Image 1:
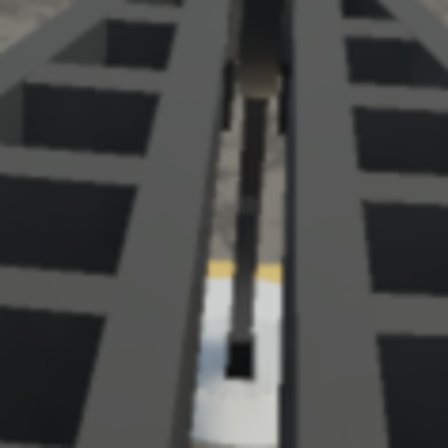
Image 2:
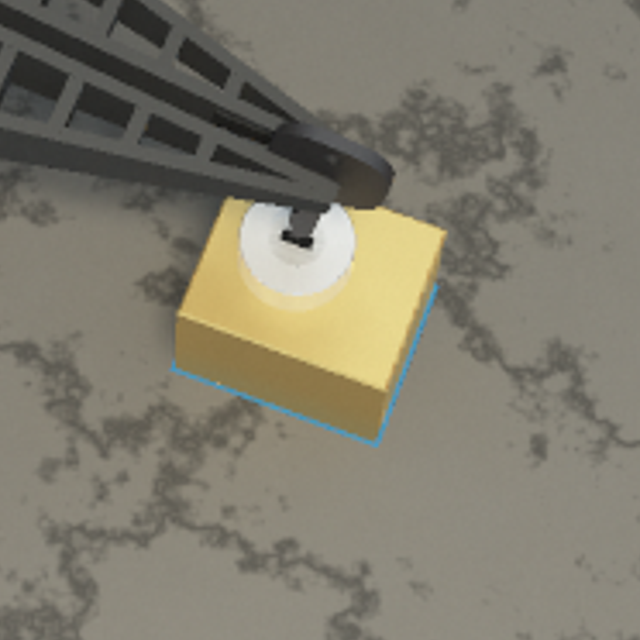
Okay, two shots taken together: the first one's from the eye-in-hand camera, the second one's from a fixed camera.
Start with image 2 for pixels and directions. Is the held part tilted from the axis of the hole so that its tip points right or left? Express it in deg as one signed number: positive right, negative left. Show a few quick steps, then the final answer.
Tip at (295,232)
50 mm back along its center line: (336,152)
If it were straight, that would be at (305,144)
The difference has a component of 31.5 px right
At about 4.8 px/mm, that's 31.5 / 4.8 = 6.6 mm
Its tail end leans asin(6.6 / 50) = 8° that way, so its tip points left
Answer: -8
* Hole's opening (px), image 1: (240,356)
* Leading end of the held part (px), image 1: (240,335)
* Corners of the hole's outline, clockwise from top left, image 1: (226,331), (257,334), (255,382), (224,380)
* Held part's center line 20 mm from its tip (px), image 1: (252,151)
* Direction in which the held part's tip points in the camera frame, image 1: [-0.08, 0.97, 0.24]
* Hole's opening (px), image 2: (297,239)
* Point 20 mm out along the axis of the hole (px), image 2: (301,206)
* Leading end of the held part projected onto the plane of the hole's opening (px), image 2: (294,237)
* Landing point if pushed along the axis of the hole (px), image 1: (238,360)
